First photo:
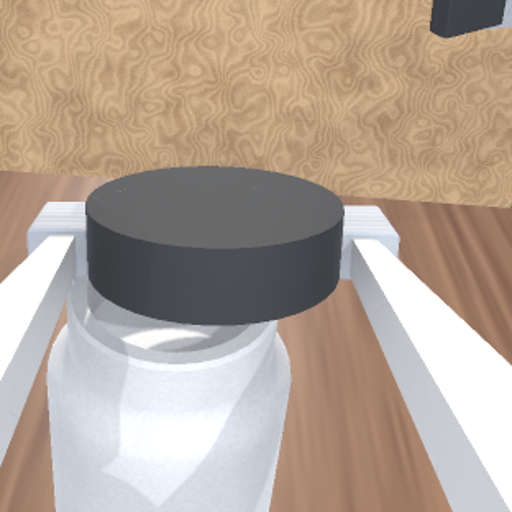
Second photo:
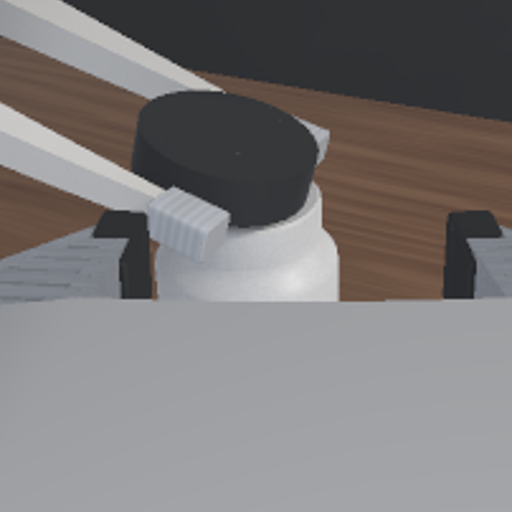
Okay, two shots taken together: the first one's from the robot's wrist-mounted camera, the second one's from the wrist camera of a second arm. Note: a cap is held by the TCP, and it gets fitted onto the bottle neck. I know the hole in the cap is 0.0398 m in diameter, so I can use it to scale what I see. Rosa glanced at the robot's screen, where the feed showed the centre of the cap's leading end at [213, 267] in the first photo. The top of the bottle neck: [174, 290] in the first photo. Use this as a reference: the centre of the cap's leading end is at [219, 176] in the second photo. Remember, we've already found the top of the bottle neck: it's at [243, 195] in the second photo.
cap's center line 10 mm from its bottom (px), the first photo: [215, 212]
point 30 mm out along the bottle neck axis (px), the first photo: [182, 144]
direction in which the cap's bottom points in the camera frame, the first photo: [-0.02, 0.96, 0.29]
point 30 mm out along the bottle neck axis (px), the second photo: [238, 82]
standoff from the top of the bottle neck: 8 mm
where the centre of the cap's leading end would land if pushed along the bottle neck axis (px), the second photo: [221, 204]
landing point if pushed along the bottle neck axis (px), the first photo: [210, 301]
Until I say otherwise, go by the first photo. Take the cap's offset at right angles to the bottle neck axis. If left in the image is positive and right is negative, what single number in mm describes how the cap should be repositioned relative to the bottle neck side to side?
+7 mm
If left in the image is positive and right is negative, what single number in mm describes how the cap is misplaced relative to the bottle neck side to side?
-7 mm
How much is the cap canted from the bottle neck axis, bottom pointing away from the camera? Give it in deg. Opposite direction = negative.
-14
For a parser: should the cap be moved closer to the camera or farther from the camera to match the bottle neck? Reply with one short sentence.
It should be moved farther from the camera.
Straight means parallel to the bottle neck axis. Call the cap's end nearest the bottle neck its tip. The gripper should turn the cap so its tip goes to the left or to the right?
So the tip goes to the left.
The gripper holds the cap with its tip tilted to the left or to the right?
The tip is tilted to the right.
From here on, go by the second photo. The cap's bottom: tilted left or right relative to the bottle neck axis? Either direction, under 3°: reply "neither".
left
